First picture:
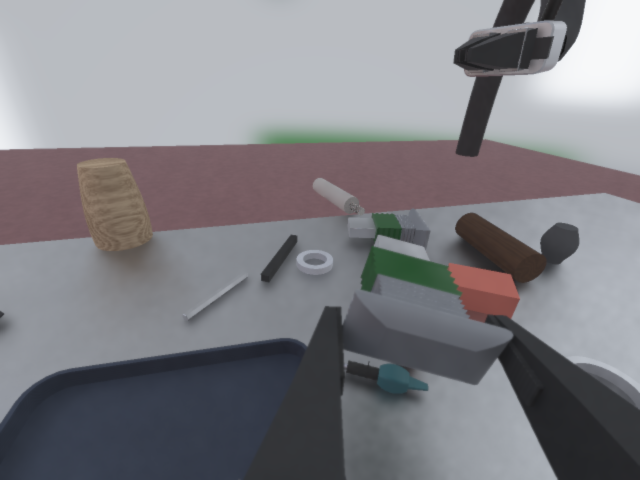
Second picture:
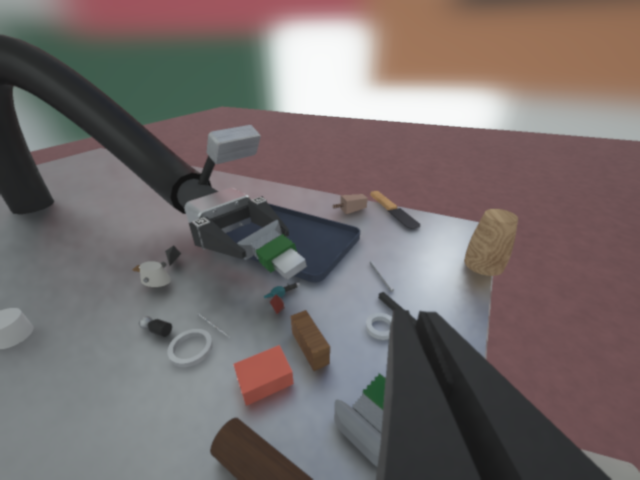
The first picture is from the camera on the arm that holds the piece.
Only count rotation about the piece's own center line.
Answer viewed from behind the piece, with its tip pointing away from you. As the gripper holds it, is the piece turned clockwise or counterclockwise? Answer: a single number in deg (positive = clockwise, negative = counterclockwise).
11
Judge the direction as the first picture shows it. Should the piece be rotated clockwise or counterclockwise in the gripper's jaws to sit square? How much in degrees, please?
11 deg counterclockwise
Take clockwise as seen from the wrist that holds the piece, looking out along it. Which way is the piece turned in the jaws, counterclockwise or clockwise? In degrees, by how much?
11 deg clockwise
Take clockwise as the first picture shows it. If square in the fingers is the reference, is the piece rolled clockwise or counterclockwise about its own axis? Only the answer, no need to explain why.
Clockwise
